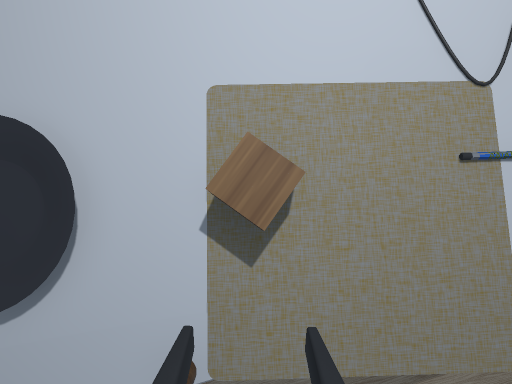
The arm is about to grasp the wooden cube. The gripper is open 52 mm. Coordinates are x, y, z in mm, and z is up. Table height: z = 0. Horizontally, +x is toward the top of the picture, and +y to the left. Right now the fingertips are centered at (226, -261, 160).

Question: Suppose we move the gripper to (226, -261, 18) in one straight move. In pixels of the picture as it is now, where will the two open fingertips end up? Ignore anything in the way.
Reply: (222, 282) and (278, 282)

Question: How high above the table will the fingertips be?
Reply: 18 mm

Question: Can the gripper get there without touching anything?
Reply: Yes

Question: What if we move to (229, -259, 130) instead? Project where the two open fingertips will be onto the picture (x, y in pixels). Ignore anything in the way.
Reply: (200, 313) and (292, 314)

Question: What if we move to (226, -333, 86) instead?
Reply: (314, 299) and (386, 300)
